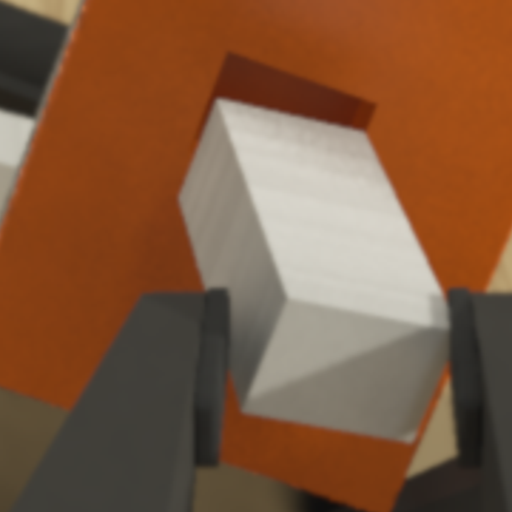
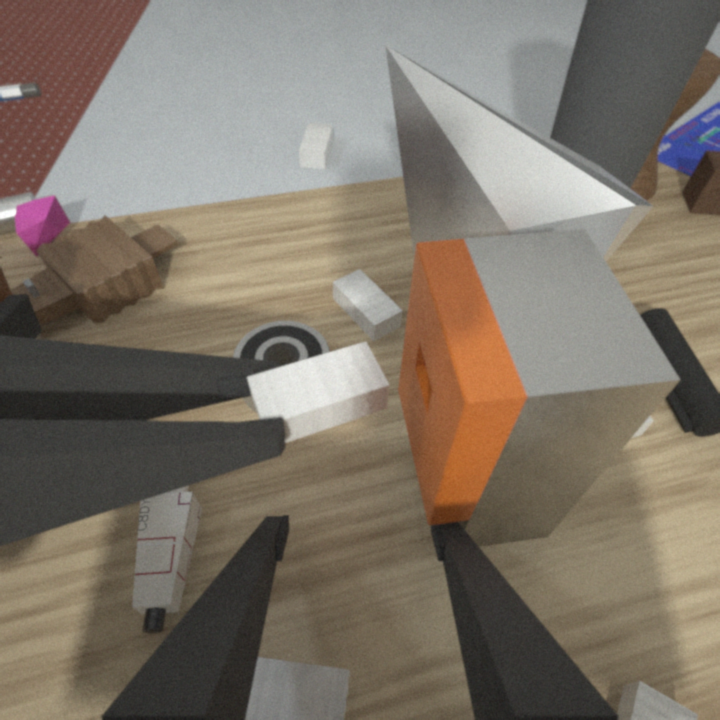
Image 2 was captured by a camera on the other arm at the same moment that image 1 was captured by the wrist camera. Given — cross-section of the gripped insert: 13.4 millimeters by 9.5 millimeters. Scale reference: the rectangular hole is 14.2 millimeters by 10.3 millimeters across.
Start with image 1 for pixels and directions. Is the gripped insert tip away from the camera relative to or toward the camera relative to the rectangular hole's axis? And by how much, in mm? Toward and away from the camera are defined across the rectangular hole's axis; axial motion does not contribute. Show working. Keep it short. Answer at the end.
Image 1: tip at [272, 165], rectangular hole at [282, 127]
Image 2: tip at [376, 375], rectangular hole at [423, 377]
Let g be the gap along the axis, d the offset away from image 1's camera, and s the offset to the right in image 1
s ≈ -0.7 mm
In image 1 it looks 3.1 mm out along the axis: 0.43 g + 0.91 d = 3.1
In image 2 it looks 10.7 mm out along the axis: 0.98 g + 0.13 d - 0.16 s = 10.7
Solving: g = 11.0 mm, d = -1.8 mm
Answer: toward, 1.8 mm

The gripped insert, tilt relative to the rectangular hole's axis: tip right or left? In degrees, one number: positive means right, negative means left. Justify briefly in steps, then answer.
Tip at [272, 165]
20 mm back along its center line: [325, 303]
If it were straight, that would be at [263, 287]
The difference has a component of 62.7 px right
At about 13.44 px/mm, that's 62.7 / 13.44 = 4.7 mm
Its tail end leans asin(4.7 / 20) = 14° that way, so its tip points left
Answer: -14

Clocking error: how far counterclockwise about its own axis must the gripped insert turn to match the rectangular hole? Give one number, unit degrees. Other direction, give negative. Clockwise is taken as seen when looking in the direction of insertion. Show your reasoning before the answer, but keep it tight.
Across its tip, its midline runs from [197, 148] to [344, 181]
Matched to the rectangular hole, that would run from [198, 148] to [344, 181]
So it's rolled about 0°
Answer: 0

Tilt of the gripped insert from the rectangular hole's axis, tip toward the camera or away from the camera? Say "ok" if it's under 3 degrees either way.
toward

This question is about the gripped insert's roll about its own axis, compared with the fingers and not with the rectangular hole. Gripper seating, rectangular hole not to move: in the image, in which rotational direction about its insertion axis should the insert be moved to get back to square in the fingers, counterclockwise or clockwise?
Counterclockwise

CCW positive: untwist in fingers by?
+21°
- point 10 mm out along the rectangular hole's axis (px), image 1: [279, 179]
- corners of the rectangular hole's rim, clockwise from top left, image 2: [419, 340], [432, 390], [427, 415], [415, 367]
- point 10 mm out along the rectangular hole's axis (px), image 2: [381, 382]
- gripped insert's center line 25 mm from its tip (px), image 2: [272, 408]
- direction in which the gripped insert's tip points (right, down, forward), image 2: [0.93, -0.28, 0.24]
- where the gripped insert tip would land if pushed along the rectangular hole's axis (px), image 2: [422, 370]
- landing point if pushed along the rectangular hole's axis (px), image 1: [276, 109]

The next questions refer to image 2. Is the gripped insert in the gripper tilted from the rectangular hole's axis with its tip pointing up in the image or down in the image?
up
